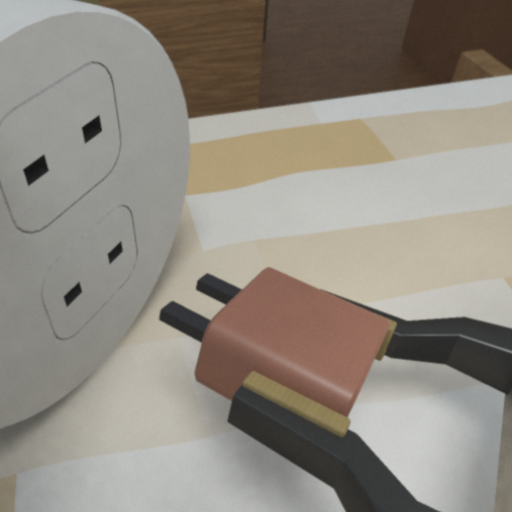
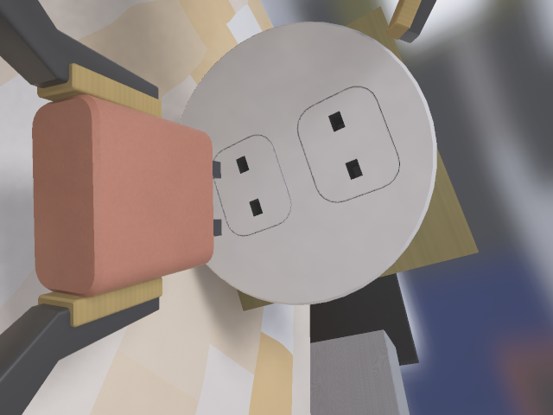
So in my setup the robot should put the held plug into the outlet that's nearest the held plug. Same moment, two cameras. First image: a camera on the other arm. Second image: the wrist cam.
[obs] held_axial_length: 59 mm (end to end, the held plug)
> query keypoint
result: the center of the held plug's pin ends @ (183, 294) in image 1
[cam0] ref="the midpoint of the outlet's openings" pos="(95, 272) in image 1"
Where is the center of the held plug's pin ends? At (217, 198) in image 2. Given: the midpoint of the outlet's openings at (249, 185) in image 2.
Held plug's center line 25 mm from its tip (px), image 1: (253, 329)
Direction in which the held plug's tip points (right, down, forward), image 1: [-0.84, -0.40, 0.37]
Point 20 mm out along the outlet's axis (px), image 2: (226, 183)
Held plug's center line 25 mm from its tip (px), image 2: (171, 198)
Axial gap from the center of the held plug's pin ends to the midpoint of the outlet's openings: 30.5 mm
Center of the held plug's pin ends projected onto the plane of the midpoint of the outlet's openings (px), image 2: (253, 200)
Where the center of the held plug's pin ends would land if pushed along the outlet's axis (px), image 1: (108, 259)

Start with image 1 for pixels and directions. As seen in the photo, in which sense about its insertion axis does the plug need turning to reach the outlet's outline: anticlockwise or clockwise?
anticlockwise

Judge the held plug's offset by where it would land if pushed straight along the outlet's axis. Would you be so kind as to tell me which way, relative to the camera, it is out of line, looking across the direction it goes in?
Away from the camera

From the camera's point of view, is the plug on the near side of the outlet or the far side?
The far side.

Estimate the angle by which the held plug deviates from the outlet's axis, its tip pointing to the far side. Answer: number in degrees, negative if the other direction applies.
-2

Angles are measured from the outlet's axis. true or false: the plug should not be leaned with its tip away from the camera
false

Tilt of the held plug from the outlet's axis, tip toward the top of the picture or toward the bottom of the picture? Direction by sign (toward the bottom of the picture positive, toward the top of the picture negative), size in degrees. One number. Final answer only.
-1

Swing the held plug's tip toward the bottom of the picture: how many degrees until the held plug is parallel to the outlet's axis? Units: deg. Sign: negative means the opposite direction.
1

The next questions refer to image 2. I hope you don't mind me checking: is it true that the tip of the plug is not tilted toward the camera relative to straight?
No

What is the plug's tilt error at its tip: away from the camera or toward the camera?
The tip is off by 2° toward the camera.
